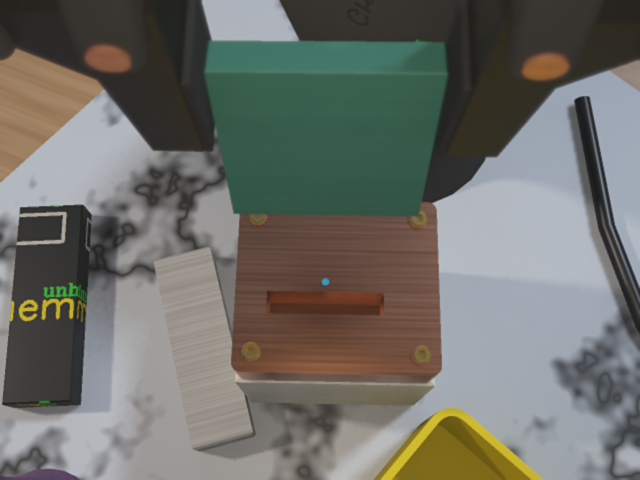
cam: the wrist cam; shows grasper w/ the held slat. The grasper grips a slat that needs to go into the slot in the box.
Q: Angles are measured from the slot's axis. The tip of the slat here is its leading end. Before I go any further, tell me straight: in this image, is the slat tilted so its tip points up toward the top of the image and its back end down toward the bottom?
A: No

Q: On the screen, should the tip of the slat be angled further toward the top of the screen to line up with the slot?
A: Yes

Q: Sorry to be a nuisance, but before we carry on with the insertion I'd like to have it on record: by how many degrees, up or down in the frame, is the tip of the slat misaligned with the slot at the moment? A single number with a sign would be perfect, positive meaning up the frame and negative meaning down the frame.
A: -11°

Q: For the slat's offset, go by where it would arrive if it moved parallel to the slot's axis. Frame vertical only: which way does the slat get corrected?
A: Toward the top
